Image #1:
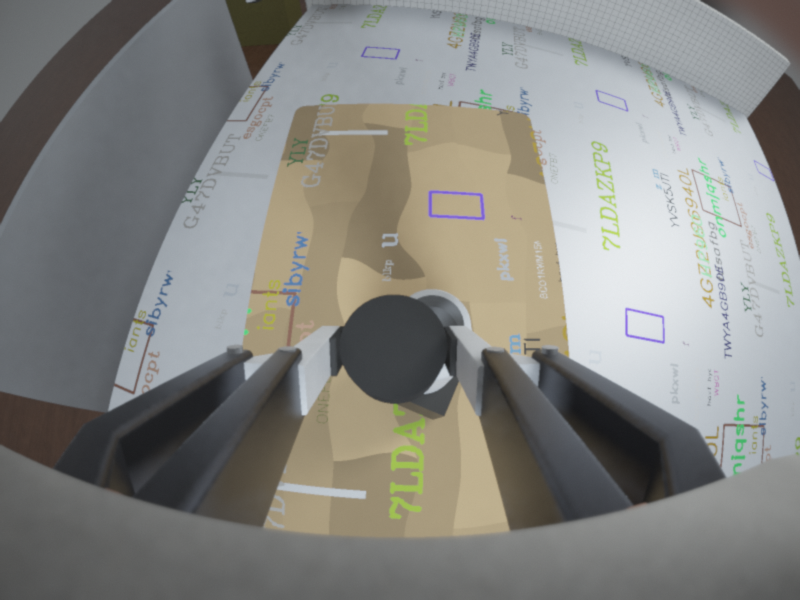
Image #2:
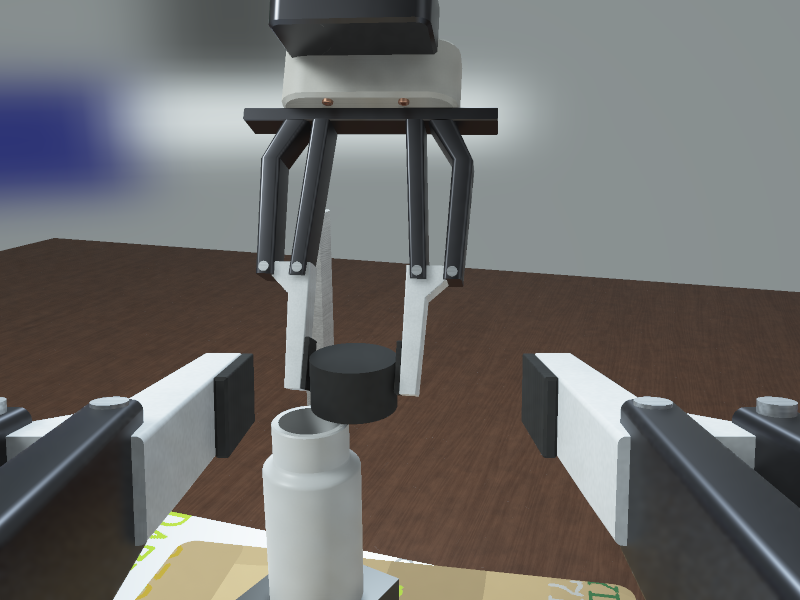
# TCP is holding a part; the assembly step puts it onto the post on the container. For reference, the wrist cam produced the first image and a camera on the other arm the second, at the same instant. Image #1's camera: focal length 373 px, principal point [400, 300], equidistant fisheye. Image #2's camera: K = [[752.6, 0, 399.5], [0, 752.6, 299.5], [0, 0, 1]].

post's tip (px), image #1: [433, 324]
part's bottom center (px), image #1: [394, 357]
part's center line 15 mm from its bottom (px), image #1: [393, 349]
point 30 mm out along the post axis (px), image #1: [440, 300]
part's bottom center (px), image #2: [354, 405]
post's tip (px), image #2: [310, 420]
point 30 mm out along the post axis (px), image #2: [307, 353]
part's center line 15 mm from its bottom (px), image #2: [353, 373]
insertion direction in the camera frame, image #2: [0.00, 0.96, 0.27]
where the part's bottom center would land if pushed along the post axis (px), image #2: [354, 408]
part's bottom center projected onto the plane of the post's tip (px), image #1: [394, 358]
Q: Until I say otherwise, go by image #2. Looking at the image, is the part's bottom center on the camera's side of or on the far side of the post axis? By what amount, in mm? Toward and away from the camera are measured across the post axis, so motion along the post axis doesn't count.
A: 10 mm to the far side
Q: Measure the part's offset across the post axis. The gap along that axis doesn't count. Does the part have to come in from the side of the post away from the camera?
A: Yes
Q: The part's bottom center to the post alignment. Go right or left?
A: left
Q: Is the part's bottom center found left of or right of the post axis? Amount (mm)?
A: 19 mm right
